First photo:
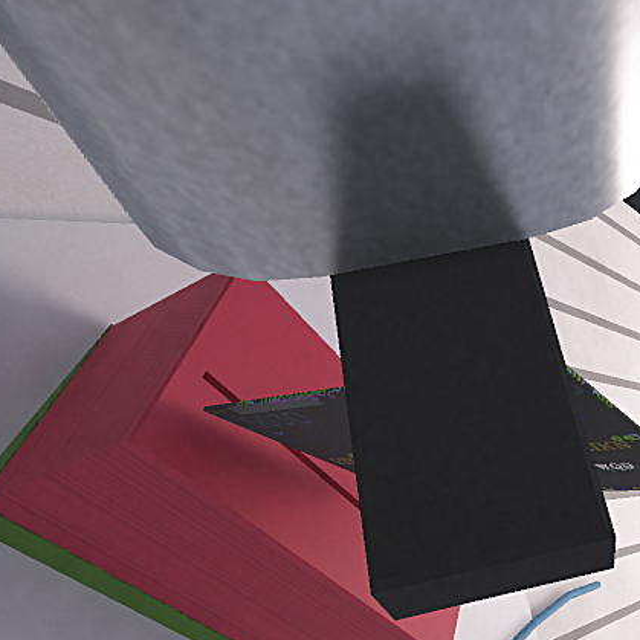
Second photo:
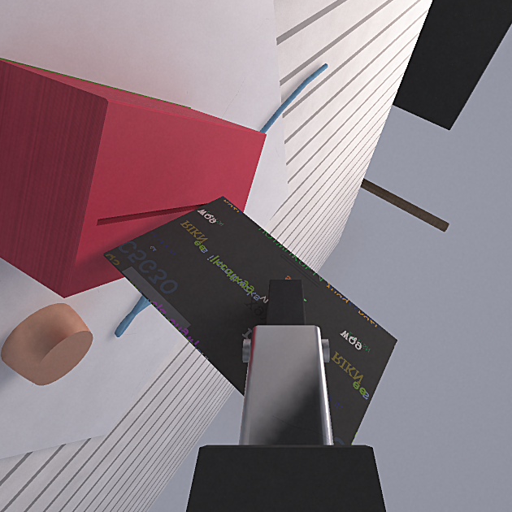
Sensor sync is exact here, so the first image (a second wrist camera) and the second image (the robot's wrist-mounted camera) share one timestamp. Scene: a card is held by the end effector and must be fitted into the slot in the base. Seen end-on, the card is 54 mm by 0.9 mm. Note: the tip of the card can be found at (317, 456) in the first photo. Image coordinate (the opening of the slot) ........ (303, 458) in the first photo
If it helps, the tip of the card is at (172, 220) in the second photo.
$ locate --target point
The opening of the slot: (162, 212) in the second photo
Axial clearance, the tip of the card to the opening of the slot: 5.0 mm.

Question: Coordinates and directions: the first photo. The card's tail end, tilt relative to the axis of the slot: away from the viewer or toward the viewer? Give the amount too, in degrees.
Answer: toward, 13°

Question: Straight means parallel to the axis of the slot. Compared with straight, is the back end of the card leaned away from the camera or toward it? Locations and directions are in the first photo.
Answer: Toward the camera

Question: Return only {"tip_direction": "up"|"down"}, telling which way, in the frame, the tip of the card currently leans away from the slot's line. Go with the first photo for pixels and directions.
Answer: {"tip_direction": "up"}

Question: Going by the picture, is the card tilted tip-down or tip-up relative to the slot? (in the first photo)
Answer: tip-up

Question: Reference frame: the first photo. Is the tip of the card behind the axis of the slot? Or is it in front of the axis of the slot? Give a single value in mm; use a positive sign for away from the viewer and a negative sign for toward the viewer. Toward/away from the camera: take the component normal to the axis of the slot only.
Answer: -1

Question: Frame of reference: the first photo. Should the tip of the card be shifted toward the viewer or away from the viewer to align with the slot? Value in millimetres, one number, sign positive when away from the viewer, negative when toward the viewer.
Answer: 1

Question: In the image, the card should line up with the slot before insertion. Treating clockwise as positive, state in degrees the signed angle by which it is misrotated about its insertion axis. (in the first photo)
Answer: -18°

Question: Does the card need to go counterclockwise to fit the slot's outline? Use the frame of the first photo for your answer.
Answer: No
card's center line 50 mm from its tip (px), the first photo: (481, 446)
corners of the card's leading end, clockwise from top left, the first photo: (210, 409), (400, 489), (400, 492), (209, 413)
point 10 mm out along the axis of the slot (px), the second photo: (184, 222)
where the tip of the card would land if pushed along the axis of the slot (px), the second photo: (161, 215)
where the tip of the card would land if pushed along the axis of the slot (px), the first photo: (301, 462)
